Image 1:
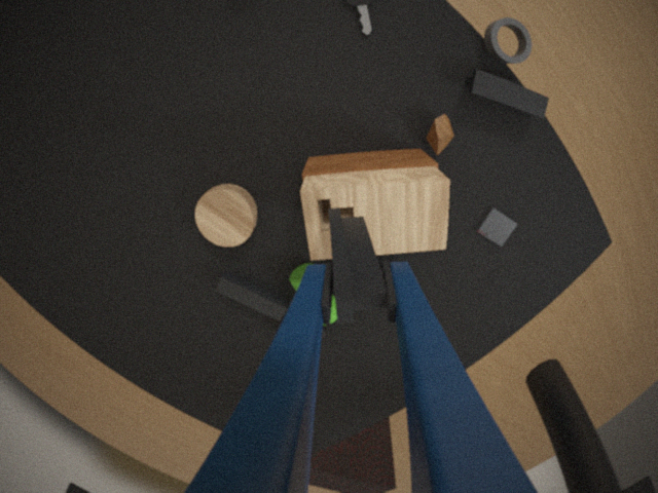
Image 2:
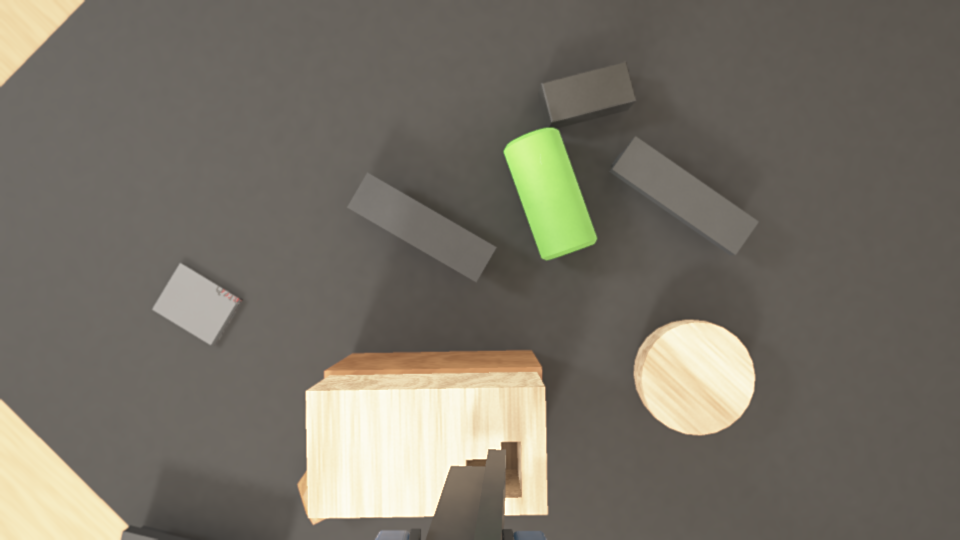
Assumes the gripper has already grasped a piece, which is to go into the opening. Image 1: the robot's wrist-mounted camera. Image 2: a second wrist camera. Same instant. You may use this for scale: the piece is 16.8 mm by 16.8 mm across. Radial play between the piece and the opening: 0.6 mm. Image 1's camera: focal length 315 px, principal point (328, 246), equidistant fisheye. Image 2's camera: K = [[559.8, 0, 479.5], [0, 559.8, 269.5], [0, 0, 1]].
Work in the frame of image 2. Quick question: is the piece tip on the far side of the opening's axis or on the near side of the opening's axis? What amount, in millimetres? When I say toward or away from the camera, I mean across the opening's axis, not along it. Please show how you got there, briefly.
Image 2: tip at (477, 476), opening at (493, 470)
Image 1: tip at (346, 222), opening at (336, 214)
Let g be the gap along the axis, d the offset away from image 2's camera, and s the offset to the right in image 2
s ≈ -4.9 mm
In image 2 it looks 1.6 mm out along the axis: 0.33 g + 0.94 d + 0.04 s = 1.6
In image 1 it looks 4.1 mm out along the axis: 0.39 g - 0.92 d + 0.1 s = 4.1
Solving: g = 8.9 mm, d = -1.2 mm
=> Near side, 1.2 mm
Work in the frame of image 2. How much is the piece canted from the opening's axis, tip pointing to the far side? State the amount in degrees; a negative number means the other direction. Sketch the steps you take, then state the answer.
Tip at (477, 476)
30 mm back along its center line: (469, 520)
If it were straight, that would be at (476, 520)
The difference has a component of 0.3 px to the far side
At about 4.02 px/mm, that's 0.3 / 4.02 = 0.1 mm
Its back end leans asin(0.1 / 30) = 0° that way
=> 0
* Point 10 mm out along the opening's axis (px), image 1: (336, 222)
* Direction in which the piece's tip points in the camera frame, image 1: [-0.03, -0.48, 0.88]
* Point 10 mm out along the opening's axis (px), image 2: (494, 481)
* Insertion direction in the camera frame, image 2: [0.01, 0.00, 1.00]
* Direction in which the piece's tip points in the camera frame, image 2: [0.06, 0.00, 1.00]
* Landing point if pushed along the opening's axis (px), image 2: (478, 466)
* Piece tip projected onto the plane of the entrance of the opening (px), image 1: (346, 215)
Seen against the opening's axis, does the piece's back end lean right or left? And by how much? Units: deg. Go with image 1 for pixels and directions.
Right, 3°
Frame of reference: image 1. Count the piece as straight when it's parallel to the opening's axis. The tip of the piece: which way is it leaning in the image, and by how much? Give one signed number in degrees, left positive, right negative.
3°
